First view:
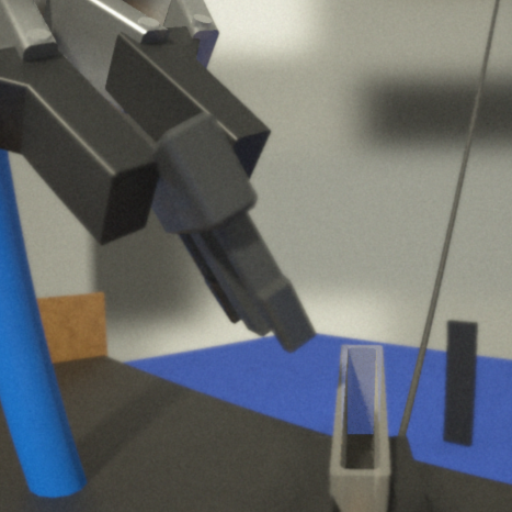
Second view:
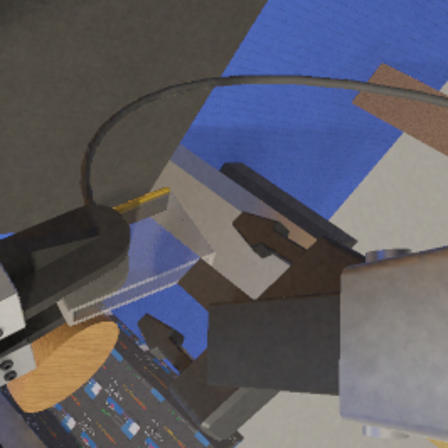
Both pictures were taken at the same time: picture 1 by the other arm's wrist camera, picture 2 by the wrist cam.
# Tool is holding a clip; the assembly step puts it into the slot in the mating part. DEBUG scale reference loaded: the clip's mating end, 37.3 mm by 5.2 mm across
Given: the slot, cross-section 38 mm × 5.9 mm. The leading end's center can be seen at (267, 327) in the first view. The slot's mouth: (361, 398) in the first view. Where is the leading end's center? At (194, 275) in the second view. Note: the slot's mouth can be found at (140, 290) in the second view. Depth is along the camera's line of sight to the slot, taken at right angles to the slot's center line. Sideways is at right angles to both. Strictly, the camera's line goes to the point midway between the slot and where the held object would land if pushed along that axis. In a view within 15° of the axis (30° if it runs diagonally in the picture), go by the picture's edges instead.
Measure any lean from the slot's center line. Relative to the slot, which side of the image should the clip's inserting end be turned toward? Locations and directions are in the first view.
Left
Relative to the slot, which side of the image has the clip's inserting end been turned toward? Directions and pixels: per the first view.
Right
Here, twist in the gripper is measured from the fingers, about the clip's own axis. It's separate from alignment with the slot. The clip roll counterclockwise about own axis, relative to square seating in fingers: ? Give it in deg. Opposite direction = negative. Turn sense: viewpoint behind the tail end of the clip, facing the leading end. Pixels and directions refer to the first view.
-25
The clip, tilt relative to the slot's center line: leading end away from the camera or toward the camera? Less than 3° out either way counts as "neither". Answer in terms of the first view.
neither
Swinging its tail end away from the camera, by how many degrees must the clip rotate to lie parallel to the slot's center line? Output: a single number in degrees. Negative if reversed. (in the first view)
-2
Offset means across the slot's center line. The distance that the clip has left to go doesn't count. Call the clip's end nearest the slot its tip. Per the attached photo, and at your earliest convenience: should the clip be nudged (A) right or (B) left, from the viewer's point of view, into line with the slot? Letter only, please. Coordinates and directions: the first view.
A
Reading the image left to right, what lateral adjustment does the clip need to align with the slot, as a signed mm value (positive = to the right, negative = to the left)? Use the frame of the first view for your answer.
+16.3 mm
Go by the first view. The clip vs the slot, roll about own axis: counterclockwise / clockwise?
counterclockwise
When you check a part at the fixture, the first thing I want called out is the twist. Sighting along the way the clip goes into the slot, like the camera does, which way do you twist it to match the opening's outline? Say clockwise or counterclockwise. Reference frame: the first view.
clockwise
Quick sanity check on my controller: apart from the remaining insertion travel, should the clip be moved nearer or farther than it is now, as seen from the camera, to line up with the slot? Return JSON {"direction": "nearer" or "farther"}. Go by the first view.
{"direction": "nearer"}
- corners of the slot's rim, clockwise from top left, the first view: (347, 347), (376, 348), (380, 469), (339, 469)
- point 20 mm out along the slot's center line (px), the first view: (363, 291)
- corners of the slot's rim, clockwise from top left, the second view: (72, 311), (209, 256), (205, 269), (73, 322)
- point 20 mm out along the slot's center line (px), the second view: (178, 352)
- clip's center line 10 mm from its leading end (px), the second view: (217, 295)
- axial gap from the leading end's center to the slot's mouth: 10.3 mm
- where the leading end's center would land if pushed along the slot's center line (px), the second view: (172, 242)
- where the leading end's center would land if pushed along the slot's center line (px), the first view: (270, 376)
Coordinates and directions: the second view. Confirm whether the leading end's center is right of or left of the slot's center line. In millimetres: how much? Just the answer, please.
right, 12.4 mm
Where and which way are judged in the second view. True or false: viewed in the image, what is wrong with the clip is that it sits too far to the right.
True
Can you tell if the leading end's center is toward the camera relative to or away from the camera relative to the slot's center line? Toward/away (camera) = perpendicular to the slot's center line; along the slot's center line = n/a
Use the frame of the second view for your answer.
toward
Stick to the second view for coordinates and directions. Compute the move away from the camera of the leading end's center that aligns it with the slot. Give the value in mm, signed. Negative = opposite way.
13.4
